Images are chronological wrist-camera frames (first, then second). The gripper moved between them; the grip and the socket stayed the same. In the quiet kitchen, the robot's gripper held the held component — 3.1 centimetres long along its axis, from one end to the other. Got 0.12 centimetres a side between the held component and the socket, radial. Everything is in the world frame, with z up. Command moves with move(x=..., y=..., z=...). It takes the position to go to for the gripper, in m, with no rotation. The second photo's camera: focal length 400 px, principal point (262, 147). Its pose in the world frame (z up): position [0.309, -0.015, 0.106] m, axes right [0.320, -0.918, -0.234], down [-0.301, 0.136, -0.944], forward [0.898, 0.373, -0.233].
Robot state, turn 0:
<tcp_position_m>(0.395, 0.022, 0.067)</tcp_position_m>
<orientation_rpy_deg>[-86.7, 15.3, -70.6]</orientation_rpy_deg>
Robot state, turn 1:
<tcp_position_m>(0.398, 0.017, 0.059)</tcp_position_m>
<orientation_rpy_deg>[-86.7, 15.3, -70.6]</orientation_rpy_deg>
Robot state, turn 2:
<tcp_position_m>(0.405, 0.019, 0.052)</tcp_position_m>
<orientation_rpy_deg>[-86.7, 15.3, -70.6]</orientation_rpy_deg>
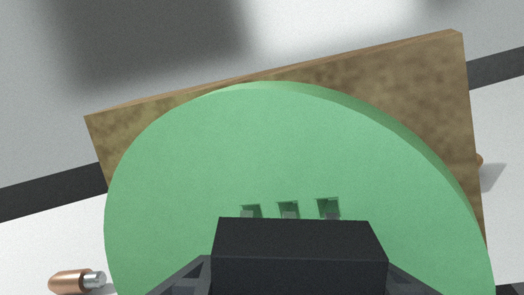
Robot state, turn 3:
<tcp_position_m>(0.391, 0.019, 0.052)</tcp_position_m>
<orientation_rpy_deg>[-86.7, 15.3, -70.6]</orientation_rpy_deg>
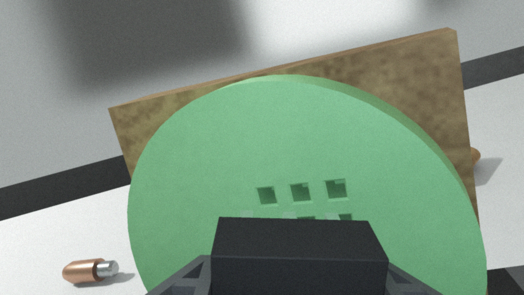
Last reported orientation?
[-86.7, 15.3, -70.6]
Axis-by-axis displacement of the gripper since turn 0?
(-0.004, -0.003, -0.015)
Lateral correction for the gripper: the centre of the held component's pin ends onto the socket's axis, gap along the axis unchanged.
move(x=0.391, y=0.019, z=0.051)
